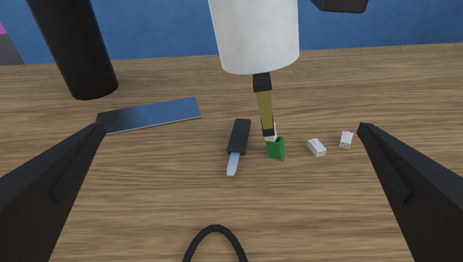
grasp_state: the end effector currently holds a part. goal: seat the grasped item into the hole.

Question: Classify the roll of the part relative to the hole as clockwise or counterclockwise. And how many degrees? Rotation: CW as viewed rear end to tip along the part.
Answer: Hard to tell from this view: probably between 22° clockwise and 19° counterclockwise. A closer look or another angle would help.

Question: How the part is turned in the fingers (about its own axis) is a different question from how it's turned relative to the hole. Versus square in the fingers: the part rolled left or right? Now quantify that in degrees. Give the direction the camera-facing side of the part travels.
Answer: Can't tell exactly from this view: somewhere between 58° left and 17° left. A closer look or another angle would help.

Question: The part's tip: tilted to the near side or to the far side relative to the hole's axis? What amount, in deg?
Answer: Unclear from this view: somewhere between 2° to the near side and 27° to the far side. I'd look again from closer, or from another side.

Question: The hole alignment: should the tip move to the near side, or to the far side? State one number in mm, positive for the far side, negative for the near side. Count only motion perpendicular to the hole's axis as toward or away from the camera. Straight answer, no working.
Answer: -0.6

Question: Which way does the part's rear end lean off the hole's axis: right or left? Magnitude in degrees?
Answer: Can't tell exactly from this view: probably between 14° left and 15° right. A closer look or another angle would help.

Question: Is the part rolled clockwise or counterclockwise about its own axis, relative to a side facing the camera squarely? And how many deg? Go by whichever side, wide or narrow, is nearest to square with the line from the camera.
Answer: Hard to tell from this view: somewhere between 58° clockwise and 18° clockwise. I'd look again from closer, or from another side.
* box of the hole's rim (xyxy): [268, 136, 281, 142]
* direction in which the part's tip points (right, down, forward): [0.24, 0.80, 0.55]
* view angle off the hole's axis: 55°
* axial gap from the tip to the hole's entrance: 0.7 mm
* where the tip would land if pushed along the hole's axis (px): (271, 139)
